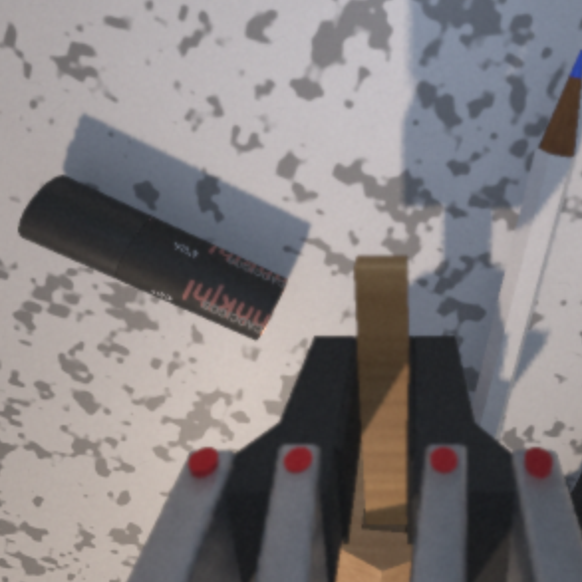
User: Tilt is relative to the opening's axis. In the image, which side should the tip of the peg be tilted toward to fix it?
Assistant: Left

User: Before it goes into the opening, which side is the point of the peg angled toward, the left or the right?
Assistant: It's angled toward the right.

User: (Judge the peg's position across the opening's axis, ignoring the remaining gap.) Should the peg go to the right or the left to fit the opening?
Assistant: It should go to the left.

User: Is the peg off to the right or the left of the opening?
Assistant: It's off to the right.
